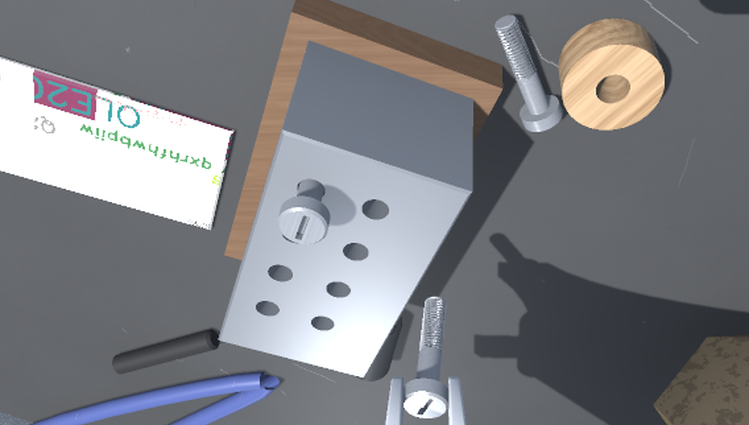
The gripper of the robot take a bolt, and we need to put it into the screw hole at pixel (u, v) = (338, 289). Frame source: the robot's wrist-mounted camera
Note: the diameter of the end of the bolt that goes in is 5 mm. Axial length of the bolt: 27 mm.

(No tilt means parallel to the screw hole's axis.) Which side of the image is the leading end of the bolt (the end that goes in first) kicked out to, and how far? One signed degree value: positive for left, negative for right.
-2°

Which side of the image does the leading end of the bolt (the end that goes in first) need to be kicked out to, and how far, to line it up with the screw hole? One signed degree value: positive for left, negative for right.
2°

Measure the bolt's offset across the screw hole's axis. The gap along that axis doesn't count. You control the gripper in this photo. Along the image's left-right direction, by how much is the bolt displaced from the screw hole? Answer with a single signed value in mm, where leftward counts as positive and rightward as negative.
-22 mm

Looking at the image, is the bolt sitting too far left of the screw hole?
No
